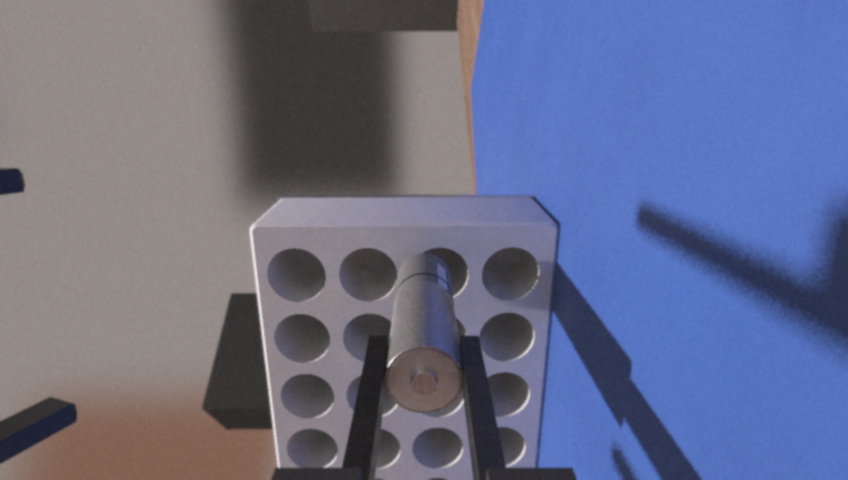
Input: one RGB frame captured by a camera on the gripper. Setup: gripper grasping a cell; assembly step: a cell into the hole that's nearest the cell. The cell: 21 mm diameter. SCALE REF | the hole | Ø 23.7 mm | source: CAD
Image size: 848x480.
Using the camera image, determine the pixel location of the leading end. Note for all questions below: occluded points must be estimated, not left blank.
(423, 277)

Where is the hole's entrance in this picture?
(439, 274)

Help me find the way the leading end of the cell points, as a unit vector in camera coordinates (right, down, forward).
[0.00, -0.32, 0.95]

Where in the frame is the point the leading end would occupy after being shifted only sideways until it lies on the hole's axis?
(439, 277)

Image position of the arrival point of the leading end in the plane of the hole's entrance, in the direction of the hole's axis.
(423, 274)

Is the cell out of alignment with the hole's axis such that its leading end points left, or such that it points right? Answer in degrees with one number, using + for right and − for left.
1

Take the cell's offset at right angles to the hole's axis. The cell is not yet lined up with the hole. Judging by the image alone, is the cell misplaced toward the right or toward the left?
Toward the left

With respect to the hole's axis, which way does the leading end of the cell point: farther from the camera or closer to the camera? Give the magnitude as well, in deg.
0°
